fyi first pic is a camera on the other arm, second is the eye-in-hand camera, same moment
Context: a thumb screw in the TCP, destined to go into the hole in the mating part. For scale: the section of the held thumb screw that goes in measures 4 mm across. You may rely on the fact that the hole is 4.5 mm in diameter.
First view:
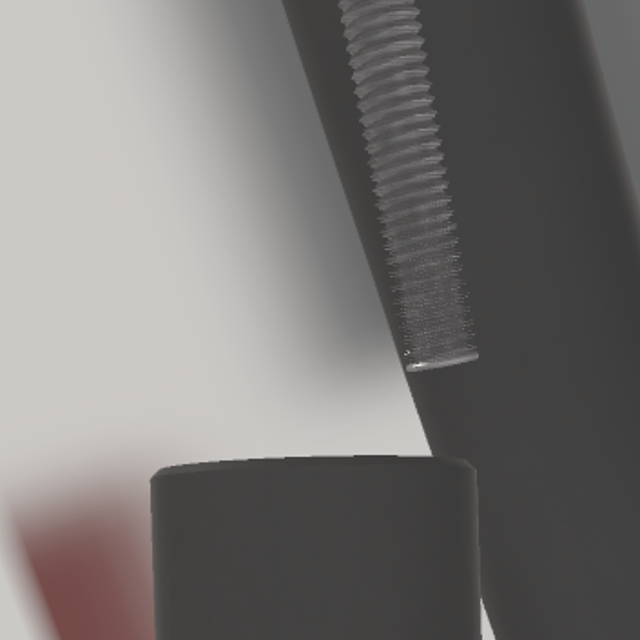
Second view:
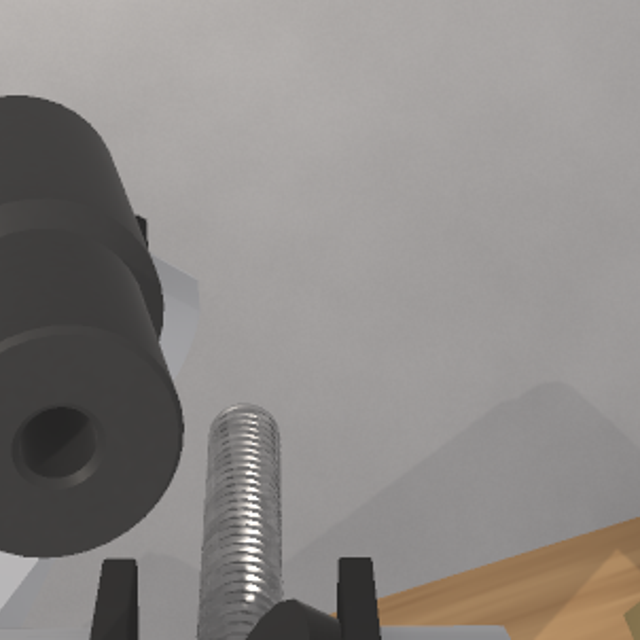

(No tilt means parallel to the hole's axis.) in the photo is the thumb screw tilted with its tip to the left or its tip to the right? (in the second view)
right
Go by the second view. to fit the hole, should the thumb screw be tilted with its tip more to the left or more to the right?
left
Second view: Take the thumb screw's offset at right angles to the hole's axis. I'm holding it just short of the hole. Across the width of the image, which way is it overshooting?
To the right.
